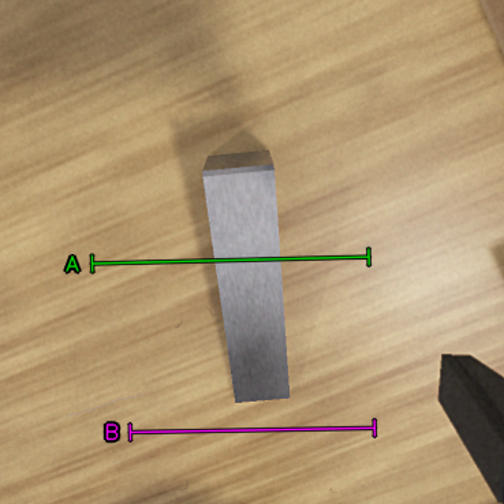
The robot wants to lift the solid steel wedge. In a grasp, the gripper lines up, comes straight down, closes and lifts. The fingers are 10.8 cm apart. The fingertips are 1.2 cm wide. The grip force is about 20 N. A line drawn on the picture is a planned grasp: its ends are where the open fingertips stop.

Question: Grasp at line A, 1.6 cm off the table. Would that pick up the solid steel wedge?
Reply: Yes.
